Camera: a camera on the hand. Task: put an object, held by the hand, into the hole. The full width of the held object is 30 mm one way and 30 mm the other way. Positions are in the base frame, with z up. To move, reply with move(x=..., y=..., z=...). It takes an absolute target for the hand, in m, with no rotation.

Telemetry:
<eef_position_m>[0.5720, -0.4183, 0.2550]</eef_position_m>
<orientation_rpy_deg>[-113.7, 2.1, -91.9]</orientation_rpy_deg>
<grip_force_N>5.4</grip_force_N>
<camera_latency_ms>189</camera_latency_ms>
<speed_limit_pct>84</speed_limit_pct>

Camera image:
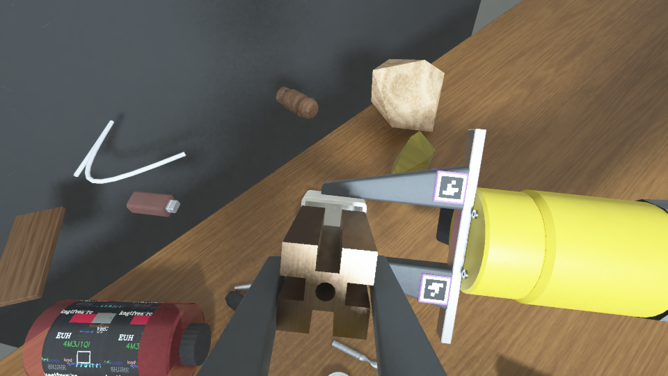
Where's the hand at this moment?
[0.5720, -0.4183, 0.2550]
